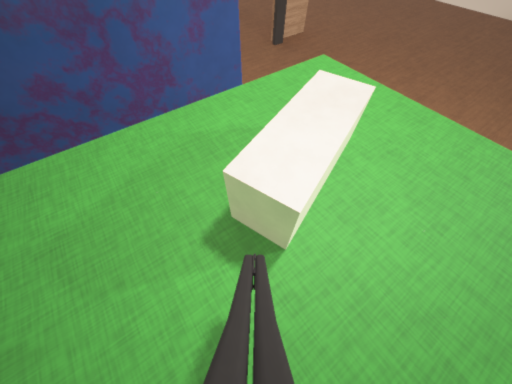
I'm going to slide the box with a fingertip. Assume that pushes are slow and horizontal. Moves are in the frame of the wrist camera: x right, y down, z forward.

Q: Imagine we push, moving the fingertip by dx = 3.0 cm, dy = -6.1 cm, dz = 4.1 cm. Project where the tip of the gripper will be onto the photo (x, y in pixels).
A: (294, 162)

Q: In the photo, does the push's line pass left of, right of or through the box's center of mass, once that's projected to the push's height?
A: Through it

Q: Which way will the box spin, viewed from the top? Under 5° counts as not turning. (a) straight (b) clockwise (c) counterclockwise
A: a

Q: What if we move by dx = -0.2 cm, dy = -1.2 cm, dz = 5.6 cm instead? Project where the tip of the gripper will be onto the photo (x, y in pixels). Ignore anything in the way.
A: (252, 224)

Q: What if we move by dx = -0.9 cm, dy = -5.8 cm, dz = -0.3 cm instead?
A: (237, 156)
